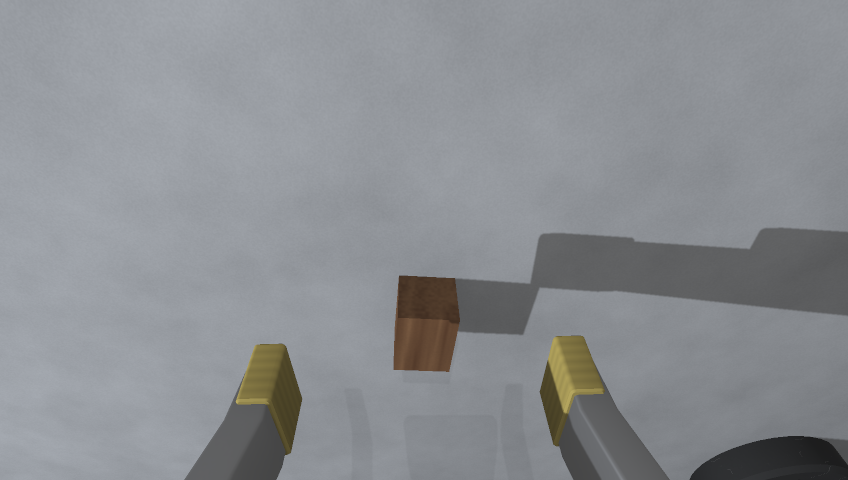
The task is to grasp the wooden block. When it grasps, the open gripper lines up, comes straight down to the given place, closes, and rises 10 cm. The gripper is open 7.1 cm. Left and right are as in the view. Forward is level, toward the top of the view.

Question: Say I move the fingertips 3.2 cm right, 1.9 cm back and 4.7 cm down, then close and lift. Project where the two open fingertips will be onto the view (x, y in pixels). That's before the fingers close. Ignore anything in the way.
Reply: [409, 299] and [589, 294]

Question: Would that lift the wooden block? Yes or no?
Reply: No
